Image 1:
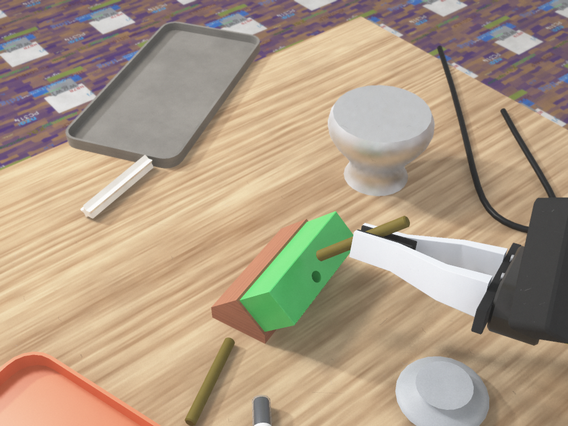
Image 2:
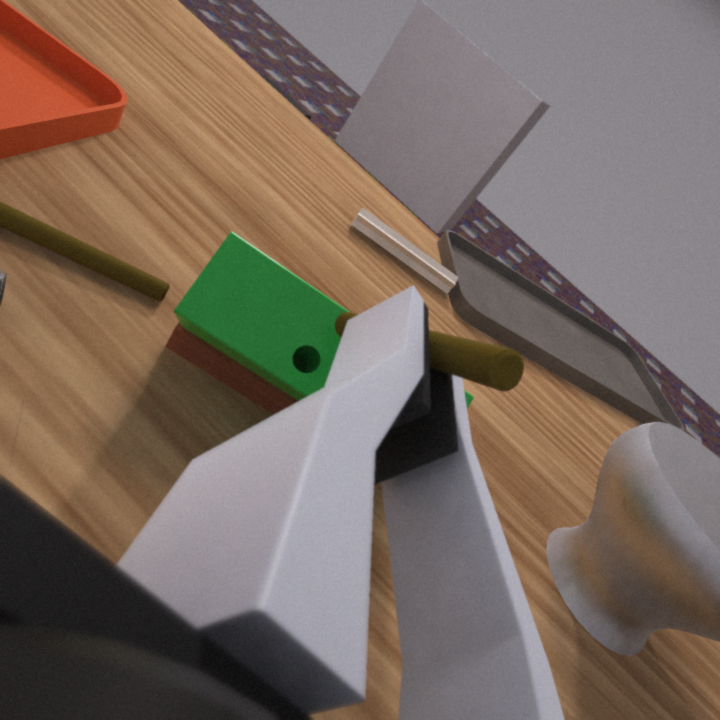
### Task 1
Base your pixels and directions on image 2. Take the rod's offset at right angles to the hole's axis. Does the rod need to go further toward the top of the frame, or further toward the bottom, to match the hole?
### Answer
Further toward the bottom
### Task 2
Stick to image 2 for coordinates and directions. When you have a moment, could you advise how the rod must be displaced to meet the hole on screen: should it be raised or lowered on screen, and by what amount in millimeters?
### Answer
Lowered, 9.1 mm
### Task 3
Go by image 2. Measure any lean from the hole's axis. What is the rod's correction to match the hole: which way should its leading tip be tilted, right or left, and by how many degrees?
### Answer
Right, 12.8 degrees
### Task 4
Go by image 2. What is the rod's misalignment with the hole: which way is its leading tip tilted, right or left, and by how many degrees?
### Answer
Left, 12.8 degrees
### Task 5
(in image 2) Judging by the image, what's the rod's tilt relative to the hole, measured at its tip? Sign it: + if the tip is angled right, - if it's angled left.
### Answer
-12.8°
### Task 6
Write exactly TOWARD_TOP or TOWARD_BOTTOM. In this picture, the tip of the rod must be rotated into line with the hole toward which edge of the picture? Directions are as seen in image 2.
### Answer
TOWARD_BOTTOM
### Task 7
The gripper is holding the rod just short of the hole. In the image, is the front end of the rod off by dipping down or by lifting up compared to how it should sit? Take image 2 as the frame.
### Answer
up
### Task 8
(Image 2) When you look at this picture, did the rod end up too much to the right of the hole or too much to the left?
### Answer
right
